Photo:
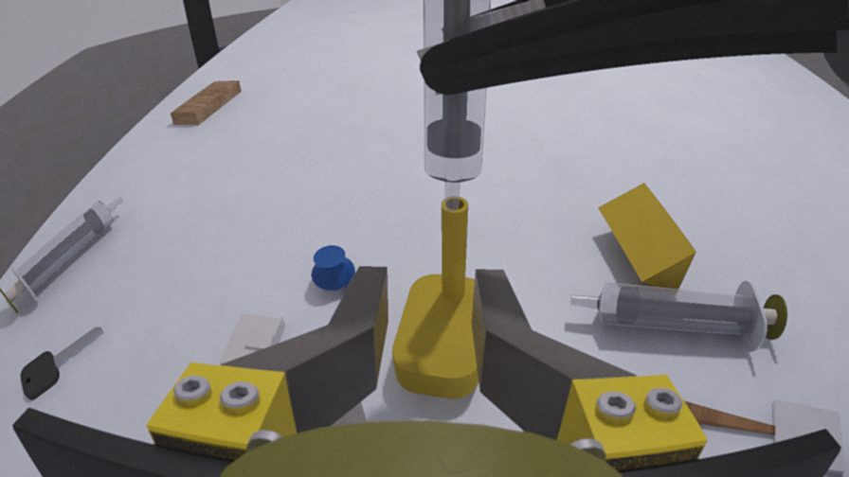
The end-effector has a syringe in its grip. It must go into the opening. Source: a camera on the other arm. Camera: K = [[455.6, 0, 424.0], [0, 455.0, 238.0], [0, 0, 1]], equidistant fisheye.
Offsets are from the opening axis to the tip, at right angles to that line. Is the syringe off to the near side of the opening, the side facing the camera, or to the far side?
near
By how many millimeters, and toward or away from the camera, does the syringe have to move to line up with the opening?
5.5 mm away from the camera.
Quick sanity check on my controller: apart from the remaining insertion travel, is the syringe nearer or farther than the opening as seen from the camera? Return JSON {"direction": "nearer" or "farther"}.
{"direction": "nearer"}
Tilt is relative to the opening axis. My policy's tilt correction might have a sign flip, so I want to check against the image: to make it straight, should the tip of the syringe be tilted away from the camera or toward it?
The tip should be tilted away from the camera.
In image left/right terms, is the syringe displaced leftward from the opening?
Yes
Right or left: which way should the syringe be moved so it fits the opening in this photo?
right
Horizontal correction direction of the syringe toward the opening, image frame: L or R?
R
